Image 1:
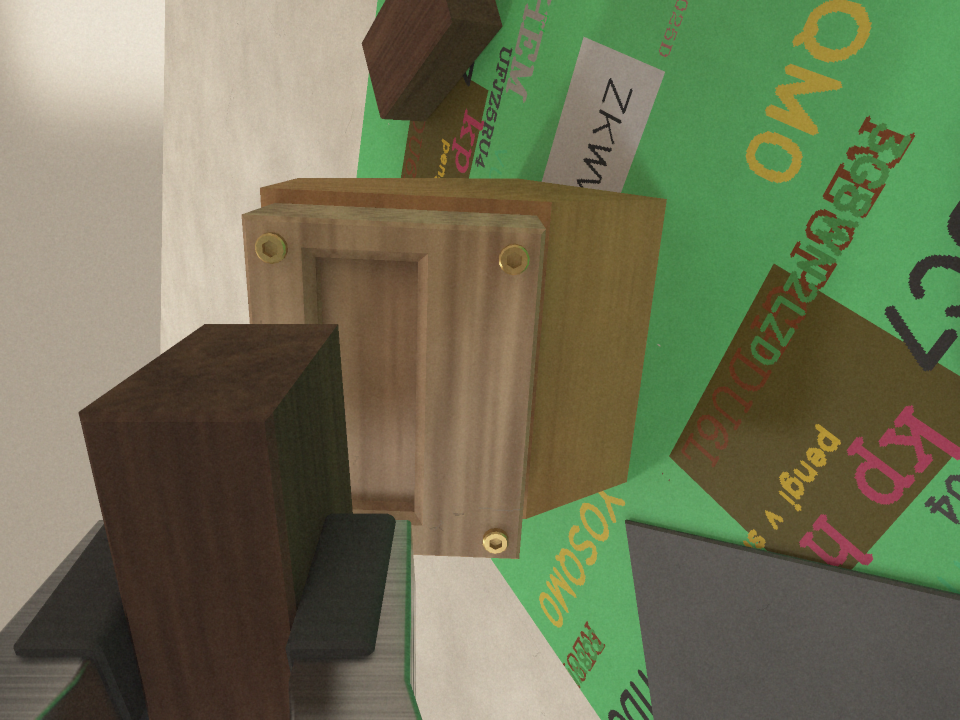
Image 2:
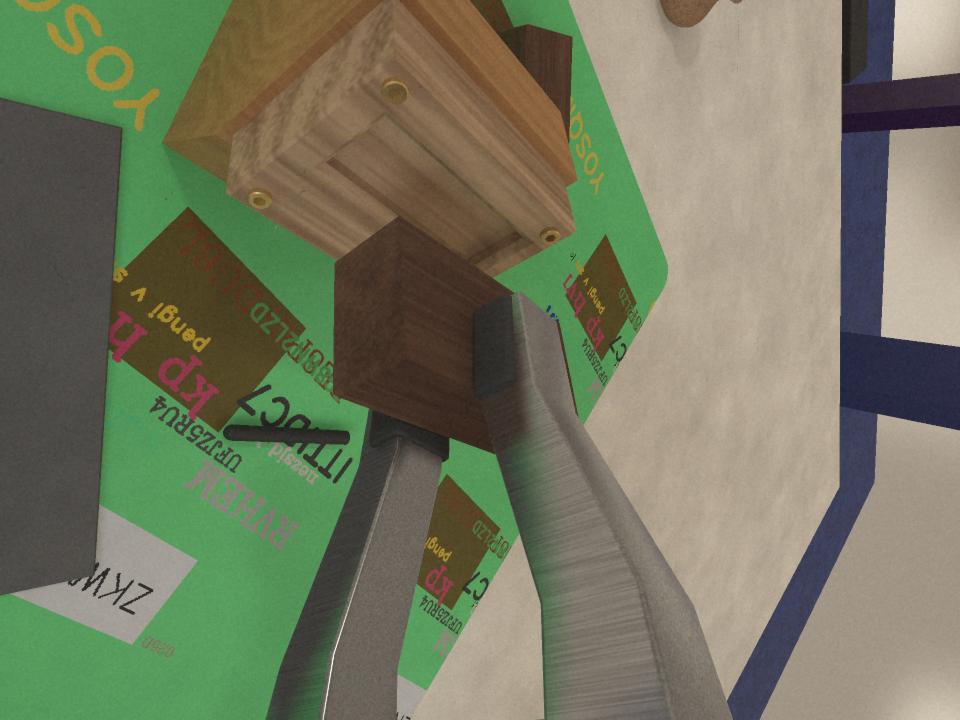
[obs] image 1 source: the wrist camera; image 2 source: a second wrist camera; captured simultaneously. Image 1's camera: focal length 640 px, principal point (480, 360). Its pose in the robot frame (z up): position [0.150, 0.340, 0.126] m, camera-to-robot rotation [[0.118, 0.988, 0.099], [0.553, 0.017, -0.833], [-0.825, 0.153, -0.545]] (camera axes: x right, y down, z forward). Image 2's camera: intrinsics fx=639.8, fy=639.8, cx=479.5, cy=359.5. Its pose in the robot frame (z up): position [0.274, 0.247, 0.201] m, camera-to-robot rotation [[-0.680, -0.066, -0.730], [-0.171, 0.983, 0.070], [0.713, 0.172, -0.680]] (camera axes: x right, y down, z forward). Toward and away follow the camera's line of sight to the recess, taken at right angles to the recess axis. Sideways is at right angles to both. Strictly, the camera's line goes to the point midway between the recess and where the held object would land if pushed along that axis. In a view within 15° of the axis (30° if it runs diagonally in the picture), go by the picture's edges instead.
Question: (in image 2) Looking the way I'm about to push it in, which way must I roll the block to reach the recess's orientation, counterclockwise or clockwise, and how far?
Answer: Clockwise, 3°.
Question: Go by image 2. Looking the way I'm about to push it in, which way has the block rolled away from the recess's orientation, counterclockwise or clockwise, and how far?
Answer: Counterclockwise, 3°.
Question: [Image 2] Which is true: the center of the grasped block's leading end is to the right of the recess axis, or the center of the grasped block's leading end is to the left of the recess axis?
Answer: Right
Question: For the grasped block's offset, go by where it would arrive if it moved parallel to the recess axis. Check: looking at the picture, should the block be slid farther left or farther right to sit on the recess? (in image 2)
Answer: Farther left
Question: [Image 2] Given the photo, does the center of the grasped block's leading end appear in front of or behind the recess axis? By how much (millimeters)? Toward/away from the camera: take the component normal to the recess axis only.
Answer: In front, 5.7 mm
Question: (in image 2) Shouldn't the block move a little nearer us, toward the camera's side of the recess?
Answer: No
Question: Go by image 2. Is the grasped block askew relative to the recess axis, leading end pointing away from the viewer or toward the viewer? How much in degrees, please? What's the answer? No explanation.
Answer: 0 degrees
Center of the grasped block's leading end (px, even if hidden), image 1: (291, 490)
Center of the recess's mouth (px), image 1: (366, 397)
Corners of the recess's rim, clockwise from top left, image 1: (312, 259), (417, 263), (413, 517), (323, 513)
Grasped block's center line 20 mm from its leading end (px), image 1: (246, 576)
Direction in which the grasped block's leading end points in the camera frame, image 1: [0.00, -0.34, 0.94]
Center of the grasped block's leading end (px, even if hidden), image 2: (457, 293)
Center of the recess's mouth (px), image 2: (434, 209)
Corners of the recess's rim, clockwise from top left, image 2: (325, 168), (385, 122), (524, 242), (470, 273)
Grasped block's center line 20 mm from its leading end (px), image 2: (466, 372)
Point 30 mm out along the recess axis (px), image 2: (443, 306)
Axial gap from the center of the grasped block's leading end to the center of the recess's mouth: 30.9 mm
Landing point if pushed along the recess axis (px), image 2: (446, 191)
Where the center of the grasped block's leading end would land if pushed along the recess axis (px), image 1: (335, 407)
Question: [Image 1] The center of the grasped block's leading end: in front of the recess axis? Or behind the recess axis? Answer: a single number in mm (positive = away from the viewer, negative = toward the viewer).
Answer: +4.8
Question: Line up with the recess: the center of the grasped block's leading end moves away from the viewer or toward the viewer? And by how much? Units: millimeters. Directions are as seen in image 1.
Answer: Toward, 4.8 mm
